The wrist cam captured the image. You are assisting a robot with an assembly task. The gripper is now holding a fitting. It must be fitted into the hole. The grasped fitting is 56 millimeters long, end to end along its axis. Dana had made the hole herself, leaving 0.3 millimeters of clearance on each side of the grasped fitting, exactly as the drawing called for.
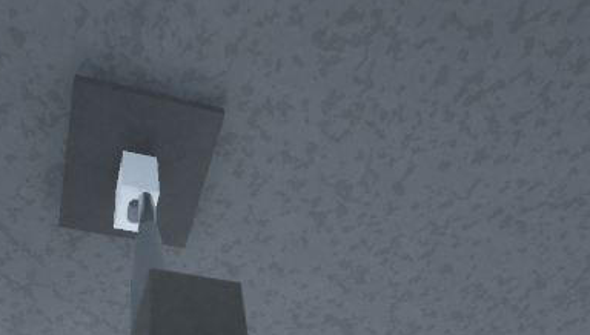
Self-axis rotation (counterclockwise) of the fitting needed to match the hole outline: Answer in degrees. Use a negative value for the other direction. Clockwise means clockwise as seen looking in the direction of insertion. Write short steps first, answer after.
Across its leading end, its midline runs from [139, 204] to [154, 200]
Matched to the hole, that would run from [139, 201] to [154, 204]
So it's rolled about 28° counterclockwise
Answer: -28

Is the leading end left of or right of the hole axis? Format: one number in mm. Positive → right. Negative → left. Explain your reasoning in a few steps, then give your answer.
Leading end at [146, 202], hole at [136, 211]
Gap along the axis ≈ 1.4 mm
Pushed straight in, it lands at [146, 199]
Its miss has a component of 10.9 px right
Scale that way ≈ 5.63 px/mm
Offset = 10.9 / 5.63 = 1.9 mm
Answer: 1.9

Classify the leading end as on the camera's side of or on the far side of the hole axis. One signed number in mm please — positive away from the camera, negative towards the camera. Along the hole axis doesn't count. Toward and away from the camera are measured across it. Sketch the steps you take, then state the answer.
Leading end at [146, 202], hole at [136, 211]
Gap along the axis ≈ 1.4 mm
Pushed straight in, it lands at [146, 199]
Its miss has a component of 12.4 px towards the camera
Scale that way ≈ 5.11 px/mm
Offset = 12.4 / 5.11 = 2.4 mm
Answer: -2.4

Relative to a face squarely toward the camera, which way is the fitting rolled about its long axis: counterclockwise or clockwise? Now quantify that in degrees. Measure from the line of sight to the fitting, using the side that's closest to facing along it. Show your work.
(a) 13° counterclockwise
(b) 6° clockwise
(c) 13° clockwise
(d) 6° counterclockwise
Across its leading end, its midline runs from [139, 204] to [154, 200]
Square to the camera, that would run from [139, 203] to [154, 202]
So it's rolled about 13° counterclockwise
Answer: a

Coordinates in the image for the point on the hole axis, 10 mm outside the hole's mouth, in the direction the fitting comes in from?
[136, 241]
